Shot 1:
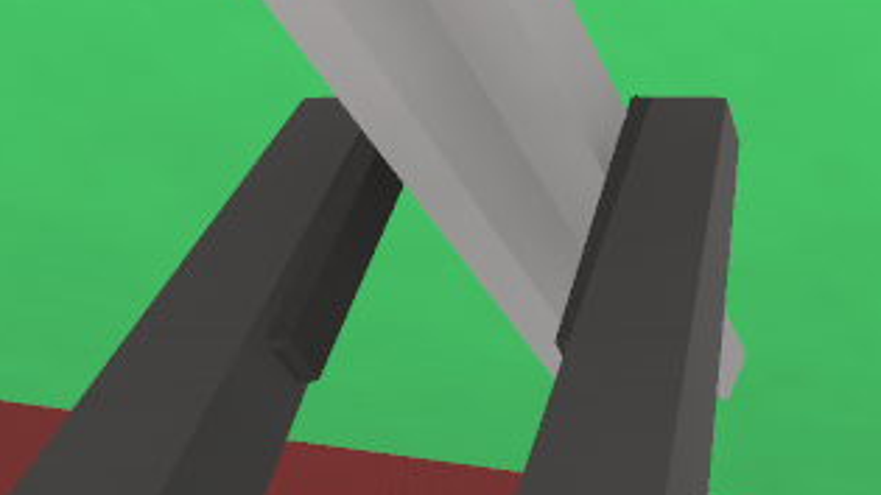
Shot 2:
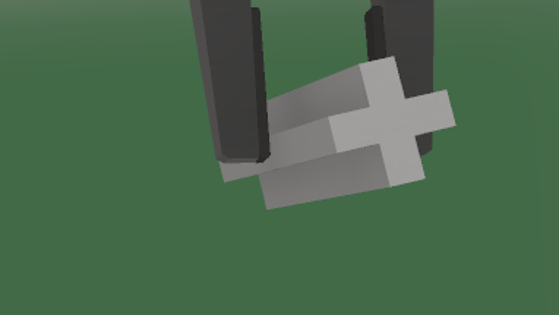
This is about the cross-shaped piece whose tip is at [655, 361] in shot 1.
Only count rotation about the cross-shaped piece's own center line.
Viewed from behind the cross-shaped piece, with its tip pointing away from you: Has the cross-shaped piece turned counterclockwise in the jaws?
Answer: no
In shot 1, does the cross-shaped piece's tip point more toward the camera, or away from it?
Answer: away
